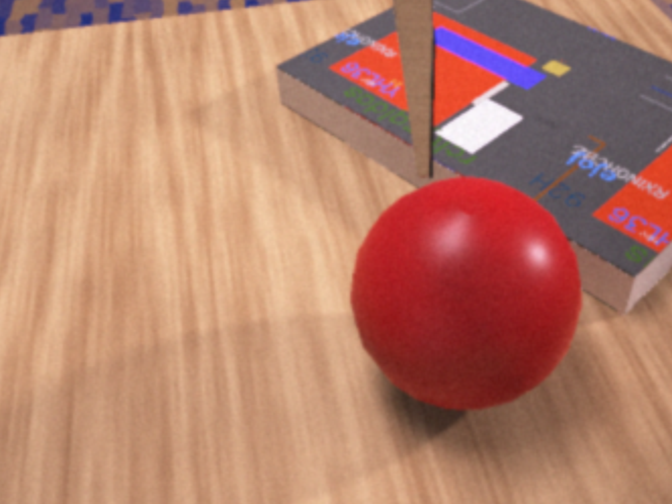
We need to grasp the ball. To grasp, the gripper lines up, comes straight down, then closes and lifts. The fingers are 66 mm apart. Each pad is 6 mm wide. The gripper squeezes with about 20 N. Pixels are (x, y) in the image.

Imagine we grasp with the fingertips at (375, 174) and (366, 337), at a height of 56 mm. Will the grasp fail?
Yes
